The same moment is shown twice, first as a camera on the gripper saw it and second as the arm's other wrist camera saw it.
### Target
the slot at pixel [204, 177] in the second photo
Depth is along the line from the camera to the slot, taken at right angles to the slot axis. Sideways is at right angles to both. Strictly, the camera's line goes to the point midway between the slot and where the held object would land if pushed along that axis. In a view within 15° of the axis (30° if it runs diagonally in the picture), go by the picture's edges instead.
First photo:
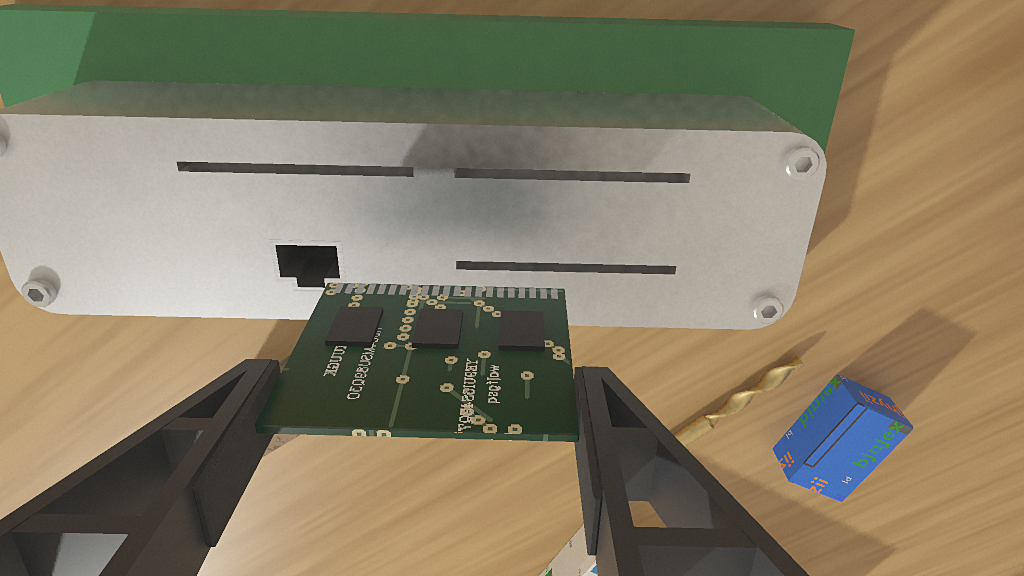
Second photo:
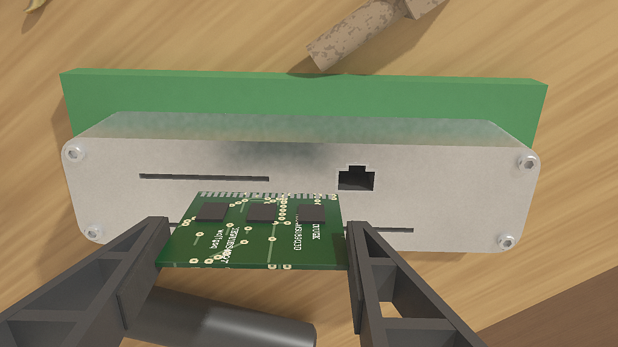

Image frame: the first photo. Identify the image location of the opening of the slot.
[566, 267]
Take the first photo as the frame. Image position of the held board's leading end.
[446, 288]
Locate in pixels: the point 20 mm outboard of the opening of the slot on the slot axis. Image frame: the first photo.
[573, 317]
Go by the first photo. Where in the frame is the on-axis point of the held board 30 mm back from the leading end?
[425, 390]
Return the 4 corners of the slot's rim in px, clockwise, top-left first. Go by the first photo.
[456, 260], [676, 265], [675, 274], [456, 269]
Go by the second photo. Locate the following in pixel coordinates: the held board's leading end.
[268, 194]
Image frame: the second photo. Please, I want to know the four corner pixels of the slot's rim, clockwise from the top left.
[138, 173], [268, 176], [269, 181], [139, 178]
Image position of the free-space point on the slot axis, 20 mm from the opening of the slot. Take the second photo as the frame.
[187, 205]
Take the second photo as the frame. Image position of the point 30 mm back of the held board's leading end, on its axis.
[257, 244]
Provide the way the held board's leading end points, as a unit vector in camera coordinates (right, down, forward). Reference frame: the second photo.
[0.00, -0.37, 0.93]
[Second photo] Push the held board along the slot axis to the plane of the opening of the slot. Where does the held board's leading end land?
[271, 180]
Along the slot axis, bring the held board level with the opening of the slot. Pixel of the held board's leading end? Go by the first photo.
[451, 263]
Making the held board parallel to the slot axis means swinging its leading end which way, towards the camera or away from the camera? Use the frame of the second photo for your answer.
Towards
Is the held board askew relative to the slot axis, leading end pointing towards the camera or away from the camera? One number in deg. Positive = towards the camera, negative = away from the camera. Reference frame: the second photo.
-3
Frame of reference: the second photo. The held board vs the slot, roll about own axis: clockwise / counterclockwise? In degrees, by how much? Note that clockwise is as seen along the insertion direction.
0°
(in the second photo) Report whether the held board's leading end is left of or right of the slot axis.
Right
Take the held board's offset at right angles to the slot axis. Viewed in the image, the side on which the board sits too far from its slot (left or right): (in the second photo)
Right
